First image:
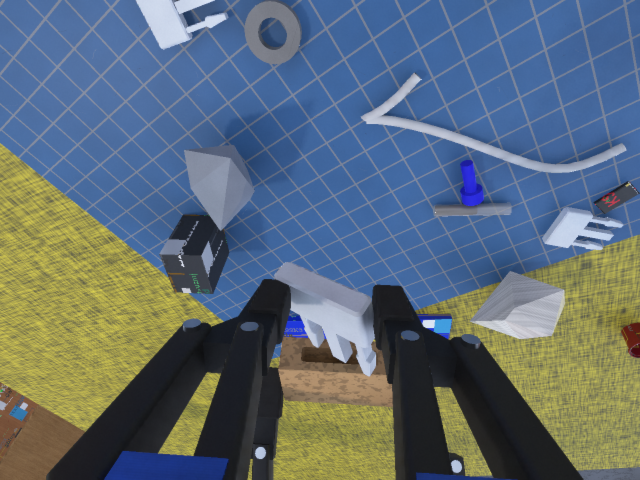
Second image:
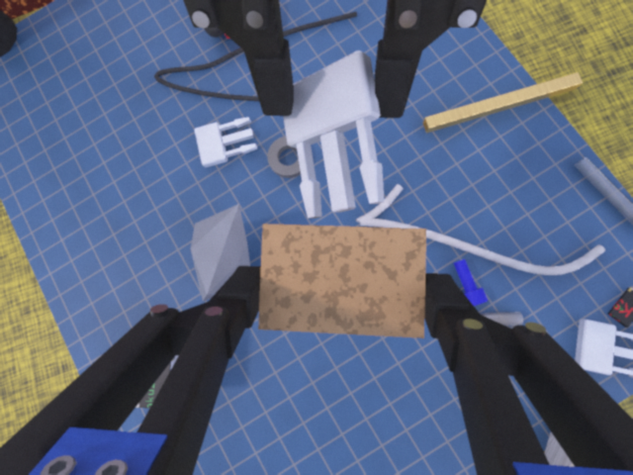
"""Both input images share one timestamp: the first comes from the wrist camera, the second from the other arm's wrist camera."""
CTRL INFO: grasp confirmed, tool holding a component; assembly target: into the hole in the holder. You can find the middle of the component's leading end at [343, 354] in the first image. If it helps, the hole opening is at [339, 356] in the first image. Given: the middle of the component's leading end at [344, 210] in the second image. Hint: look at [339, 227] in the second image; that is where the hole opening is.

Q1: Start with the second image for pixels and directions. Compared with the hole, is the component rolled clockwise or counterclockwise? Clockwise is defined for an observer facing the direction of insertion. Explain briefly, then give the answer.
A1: Across its leading end, its midline runs from [311, 218] to [381, 201]
Matched to the hole, that would run from [303, 217] to [385, 203]
So it's rolled about 31° clockwise
Answer: clockwise

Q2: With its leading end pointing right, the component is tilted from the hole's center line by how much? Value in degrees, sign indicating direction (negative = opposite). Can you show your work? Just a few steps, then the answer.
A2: Leading end at [344, 210]
30 mm back along its center line: [330, 126]
If it were straight, that would be at [346, 124]
The difference has a component of 16.5 px left
At about 2.88 px/mm, that's 16.5 / 2.88 = 5.7 mm
Its back end leans asin(5.7 / 30) = 11° that way, so its leading end points right
Answer: 11

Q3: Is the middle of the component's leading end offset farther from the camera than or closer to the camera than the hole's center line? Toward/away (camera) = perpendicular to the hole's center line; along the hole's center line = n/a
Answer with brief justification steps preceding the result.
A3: The second image: leading end at [344, 210], hole at [339, 227]
The first image: leading end at [343, 354], hole at [339, 356]
Let g be the gap along the axis, d the offset away from the second image's camera, and s the offset to the right in the second image
s ≈ 1.4 mm
In the second image it looks 5.9 mm out along the axis: 1.0 g - 0.07 d = 5.9
In the first image it looks 0.6 mm out along the axis: 0.44 g + 0.9 d + 0.03 s = 0.6
Solving: g = 5.7 mm, d = -2.2 mm
Answer: closer

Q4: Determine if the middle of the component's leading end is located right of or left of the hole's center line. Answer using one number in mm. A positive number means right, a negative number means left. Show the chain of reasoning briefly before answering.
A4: Leading end at [344, 210], hole at [339, 227]
Gap along the axis ≈ 5.7 mm
Pushed straight in, it lands at [343, 227]
Its miss has a component of 4.0 px right
Scale that way ≈ 2.89 px/mm
Offset = 4.0 / 2.89 = 1.4 mm
Answer: 1.4

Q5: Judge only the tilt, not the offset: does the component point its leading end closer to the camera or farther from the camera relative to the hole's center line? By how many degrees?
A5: 0 degrees

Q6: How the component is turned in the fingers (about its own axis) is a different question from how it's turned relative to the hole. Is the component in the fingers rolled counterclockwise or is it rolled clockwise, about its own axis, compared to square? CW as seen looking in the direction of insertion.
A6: clockwise
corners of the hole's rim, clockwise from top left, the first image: [302, 346], [377, 350], [378, 365], [300, 361]
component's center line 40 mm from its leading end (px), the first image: [324, 300]
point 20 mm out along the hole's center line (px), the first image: [340, 332]
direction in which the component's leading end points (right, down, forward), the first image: [0.21, 0.68, 0.70]
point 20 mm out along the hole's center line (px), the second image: [341, 170]
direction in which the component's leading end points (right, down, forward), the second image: [0.15, 0.99, -0.06]
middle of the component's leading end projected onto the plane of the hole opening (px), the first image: [342, 361]
